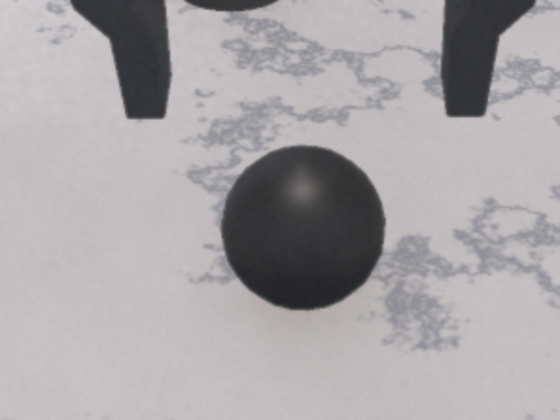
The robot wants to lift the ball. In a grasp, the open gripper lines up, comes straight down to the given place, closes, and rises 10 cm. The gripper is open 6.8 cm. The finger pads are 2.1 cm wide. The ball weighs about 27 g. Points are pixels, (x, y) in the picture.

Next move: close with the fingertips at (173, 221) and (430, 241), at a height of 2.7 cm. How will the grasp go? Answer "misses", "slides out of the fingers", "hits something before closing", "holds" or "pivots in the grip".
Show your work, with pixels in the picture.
Way in: clear.
The fingers overlap it by 1.7 cm from their tips.
Width at the pads: 4.2 cm
Once gripped, the pads press on it about 10° from head-on.
Weight: about 27 g
Center of mass: (303, 227), 0.7 cm horizontally from the middle of where it's gripped
The pads can hold that.
Answer: holds
